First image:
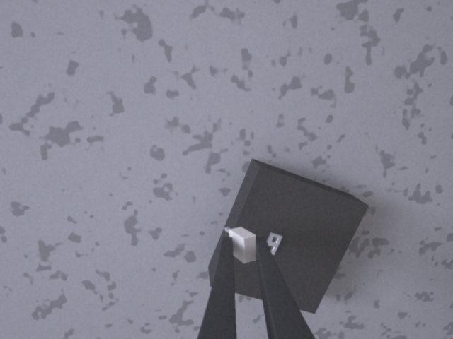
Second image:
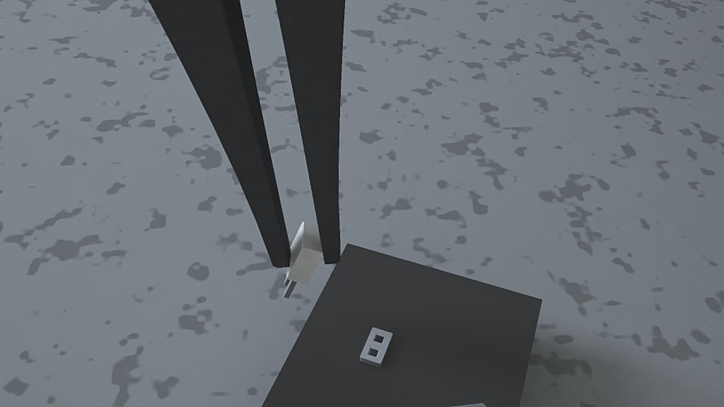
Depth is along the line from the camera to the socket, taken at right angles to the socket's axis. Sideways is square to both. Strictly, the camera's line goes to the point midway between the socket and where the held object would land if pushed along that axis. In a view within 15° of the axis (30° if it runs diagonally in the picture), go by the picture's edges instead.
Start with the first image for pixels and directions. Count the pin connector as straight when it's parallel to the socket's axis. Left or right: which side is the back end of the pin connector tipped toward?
Right
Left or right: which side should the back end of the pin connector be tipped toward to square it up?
Left
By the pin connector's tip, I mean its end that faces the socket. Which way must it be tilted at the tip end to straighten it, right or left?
right
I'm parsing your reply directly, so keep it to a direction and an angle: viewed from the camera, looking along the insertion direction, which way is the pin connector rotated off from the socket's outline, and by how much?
counterclockwise 21°
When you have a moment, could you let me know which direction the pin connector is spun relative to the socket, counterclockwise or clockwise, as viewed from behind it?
Counterclockwise
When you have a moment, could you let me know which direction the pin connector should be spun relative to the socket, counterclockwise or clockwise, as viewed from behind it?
Clockwise
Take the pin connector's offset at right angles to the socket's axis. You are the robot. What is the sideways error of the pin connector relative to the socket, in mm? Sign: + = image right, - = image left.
-19.6 mm
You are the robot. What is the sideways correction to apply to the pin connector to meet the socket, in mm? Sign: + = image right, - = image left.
+19.6 mm
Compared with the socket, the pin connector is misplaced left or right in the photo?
Left
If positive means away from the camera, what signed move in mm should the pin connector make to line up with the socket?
+21.3 mm
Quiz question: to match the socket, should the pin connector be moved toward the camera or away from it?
Away from it
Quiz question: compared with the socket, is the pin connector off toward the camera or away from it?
Toward it
